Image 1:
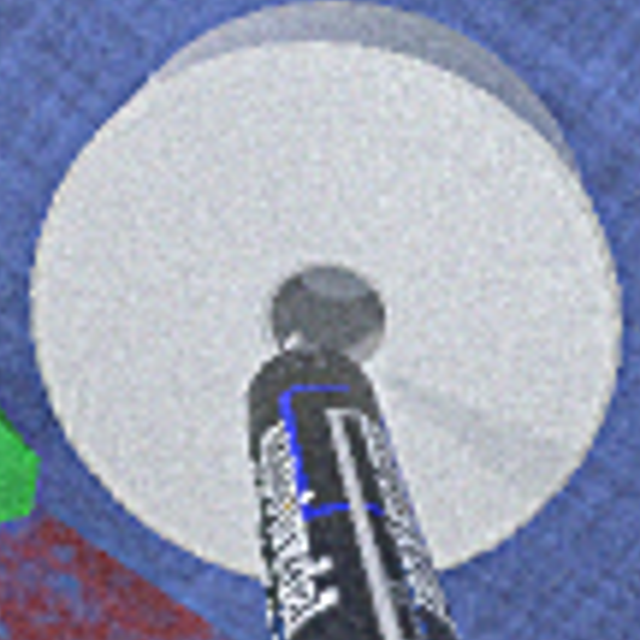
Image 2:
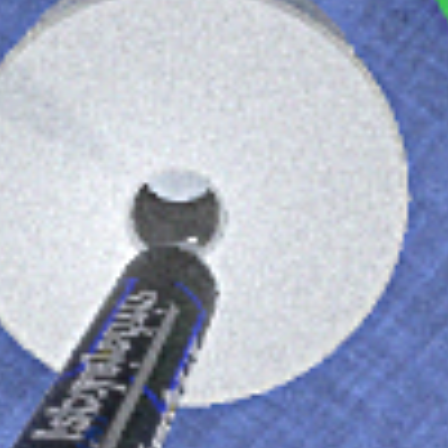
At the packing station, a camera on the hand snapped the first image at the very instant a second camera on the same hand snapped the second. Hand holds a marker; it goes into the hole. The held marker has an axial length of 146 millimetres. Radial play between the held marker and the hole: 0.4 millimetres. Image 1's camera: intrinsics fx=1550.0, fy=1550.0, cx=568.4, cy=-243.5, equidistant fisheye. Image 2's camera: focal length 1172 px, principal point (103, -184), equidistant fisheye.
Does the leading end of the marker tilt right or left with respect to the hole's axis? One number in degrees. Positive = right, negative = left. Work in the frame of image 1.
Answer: -8.3

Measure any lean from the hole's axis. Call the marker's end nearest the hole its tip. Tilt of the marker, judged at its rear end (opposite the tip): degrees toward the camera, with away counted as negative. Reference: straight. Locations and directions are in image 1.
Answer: 2.3°

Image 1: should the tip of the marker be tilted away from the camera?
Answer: no
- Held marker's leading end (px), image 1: (296, 340)
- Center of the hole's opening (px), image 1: (327, 323)
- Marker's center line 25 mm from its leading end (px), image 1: (309, 399)
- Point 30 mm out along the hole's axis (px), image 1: (314, 392)
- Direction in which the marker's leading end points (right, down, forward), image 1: [-0.24, 0.03, 0.97]
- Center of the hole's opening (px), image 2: (175, 217)
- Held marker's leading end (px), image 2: (193, 240)
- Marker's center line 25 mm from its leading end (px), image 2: (171, 286)
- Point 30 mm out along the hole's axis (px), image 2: (170, 267)
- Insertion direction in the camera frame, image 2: [0.09, 0.01, 1.00]
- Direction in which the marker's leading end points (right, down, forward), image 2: [0.23, 0.01, 0.97]
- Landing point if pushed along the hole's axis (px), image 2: (194, 223)
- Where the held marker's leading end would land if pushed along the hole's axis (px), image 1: (302, 316)

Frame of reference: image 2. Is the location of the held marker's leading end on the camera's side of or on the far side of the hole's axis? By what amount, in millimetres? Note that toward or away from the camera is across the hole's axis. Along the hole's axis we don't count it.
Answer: 1.1 mm to the far side

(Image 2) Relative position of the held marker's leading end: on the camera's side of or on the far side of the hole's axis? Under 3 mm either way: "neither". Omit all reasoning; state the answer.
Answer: neither
